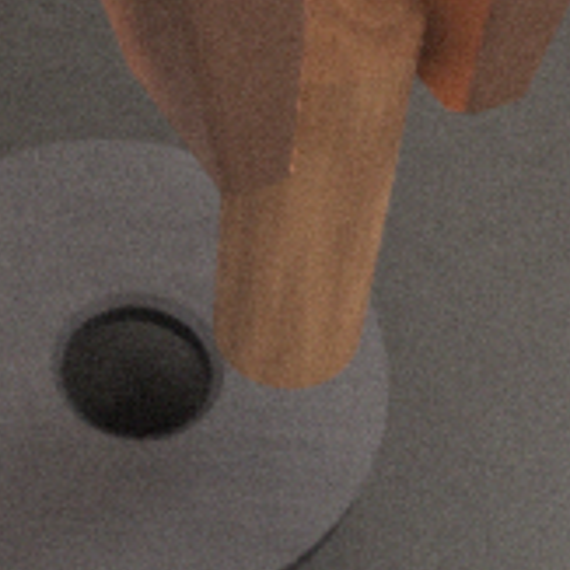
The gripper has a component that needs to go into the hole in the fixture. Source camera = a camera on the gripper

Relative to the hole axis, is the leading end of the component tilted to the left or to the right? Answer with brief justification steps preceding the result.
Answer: Leading end at [287, 325]
30 mm back along its center line: [311, 139]
If it were straight, that would be at [353, 143]
The difference has a component of 41.4 px to the left
At about 12.23 px/mm, that's 41.4 / 12.23 = 3.4 mm
Its rear end leans asin(3.4 / 30) = 7° that way, so its leading end points to the right
=> right
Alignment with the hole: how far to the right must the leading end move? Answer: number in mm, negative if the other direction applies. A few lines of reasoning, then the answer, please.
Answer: Leading end at [287, 325], hole at [138, 364]
Gap along the axis ≈ 16.3 mm
Pushed straight in, it lands at [258, 404]
Its miss has a component of 126.7 px to the right
Scale that way ≈ 9.6 px/mm
Offset = 126.7 / 9.6 = 13.2 mm
=> -13.2
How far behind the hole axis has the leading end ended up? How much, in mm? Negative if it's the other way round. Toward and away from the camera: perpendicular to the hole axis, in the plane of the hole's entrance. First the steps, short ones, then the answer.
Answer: Leading end at [287, 325], hole at [138, 364]
Gap along the axis ≈ 16.3 mm
Pushed straight in, it lands at [258, 404]
Its miss has a component of 6.8 px toward the viewer
Scale that way ≈ 8.23 px/mm
Offset = 6.8 / 8.23 = 0.8 mm
=> -0.8
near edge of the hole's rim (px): [119, 428]
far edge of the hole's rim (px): [157, 303]
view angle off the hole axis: 30 degrees
